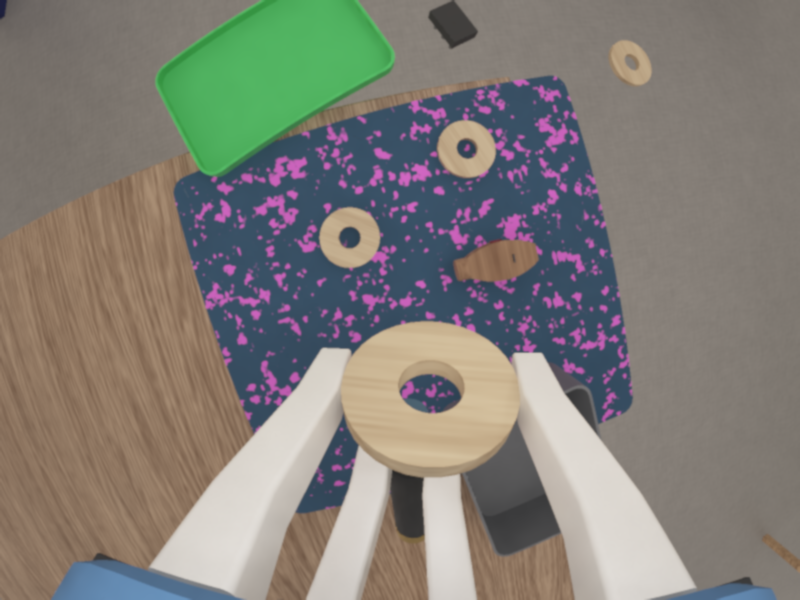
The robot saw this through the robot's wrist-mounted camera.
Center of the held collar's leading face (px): [429, 399]
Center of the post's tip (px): [409, 414]
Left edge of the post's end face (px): [389, 414]
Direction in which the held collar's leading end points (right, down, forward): [-0.01, 0.74, 0.67]
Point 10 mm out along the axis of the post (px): [408, 394]
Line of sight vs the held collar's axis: 34.5 degrees
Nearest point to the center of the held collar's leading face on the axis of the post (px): [408, 408]
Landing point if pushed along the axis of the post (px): [429, 405]

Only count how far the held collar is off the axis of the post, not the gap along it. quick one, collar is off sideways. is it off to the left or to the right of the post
to the right

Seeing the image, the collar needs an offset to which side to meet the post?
The left

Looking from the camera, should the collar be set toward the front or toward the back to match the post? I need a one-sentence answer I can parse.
It should be set toward the front.

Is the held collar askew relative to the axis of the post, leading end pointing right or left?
Left

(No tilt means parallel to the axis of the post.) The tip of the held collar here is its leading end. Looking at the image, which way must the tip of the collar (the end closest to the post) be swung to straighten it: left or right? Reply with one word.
right
